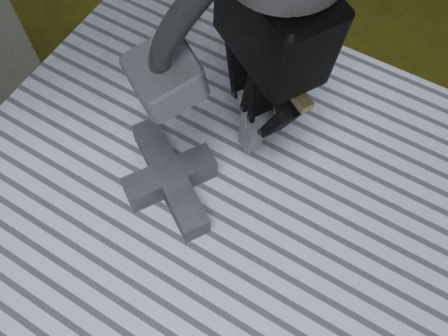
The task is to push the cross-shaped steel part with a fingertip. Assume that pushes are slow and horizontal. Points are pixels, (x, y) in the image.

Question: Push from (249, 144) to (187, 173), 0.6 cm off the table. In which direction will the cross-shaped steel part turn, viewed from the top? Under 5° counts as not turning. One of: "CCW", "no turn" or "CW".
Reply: no turn
